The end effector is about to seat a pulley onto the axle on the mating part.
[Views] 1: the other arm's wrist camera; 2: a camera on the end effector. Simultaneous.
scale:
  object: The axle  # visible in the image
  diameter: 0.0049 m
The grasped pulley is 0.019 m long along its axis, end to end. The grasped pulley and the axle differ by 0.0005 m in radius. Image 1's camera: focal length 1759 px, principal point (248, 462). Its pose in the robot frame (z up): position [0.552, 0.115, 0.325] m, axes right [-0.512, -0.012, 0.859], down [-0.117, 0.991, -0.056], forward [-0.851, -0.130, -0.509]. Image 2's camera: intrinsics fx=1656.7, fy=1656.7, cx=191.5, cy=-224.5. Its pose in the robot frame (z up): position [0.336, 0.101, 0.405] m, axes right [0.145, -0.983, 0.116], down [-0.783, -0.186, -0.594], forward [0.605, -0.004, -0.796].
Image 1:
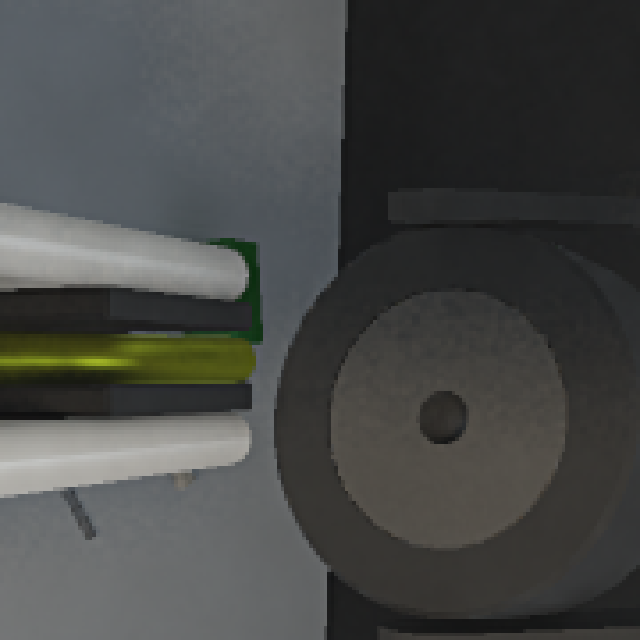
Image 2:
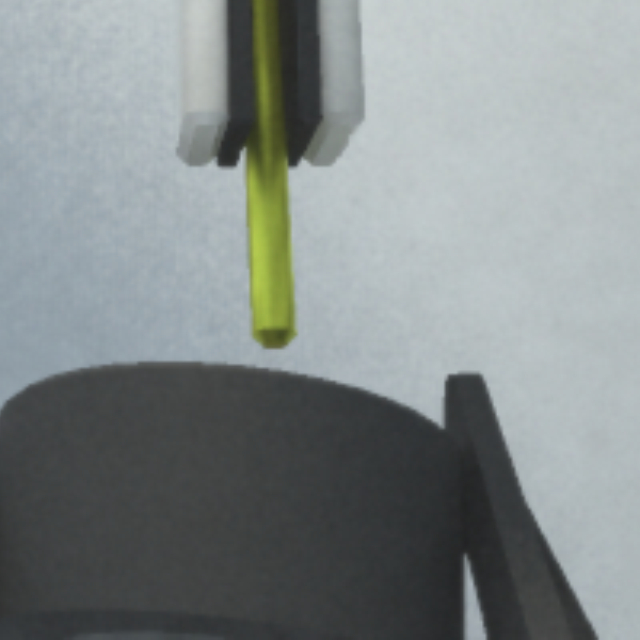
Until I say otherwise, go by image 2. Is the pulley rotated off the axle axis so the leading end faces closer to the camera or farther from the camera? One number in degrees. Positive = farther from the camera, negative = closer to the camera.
1
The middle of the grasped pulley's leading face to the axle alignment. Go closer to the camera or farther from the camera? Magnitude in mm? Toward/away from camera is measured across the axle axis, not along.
17.0 mm farther
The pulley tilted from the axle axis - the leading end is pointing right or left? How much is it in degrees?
6 deg right
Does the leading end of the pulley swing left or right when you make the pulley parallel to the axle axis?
left
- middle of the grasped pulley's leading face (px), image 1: (443, 417)
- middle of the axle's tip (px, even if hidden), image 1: (241, 360)
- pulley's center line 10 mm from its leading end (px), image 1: (481, 425)
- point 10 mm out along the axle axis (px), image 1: (288, 360)
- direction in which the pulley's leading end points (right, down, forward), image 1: [-0.52, -0.06, -0.85]
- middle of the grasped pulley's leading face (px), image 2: (229, 439)
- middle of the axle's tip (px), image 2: (274, 345)
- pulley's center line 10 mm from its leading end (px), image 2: (220, 555)
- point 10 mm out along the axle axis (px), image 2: (279, 443)
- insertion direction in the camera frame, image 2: [-0.02, -0.79, 0.61]
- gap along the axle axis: 14.2 mm
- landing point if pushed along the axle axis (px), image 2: (224, 289)
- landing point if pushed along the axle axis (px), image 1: (382, 421)
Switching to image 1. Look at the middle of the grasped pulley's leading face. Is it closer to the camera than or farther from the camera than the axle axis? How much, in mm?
16.4 mm closer
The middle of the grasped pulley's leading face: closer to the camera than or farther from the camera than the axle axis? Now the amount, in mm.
16.4 mm closer
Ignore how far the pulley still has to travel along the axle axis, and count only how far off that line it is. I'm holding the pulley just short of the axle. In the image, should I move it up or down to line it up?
up
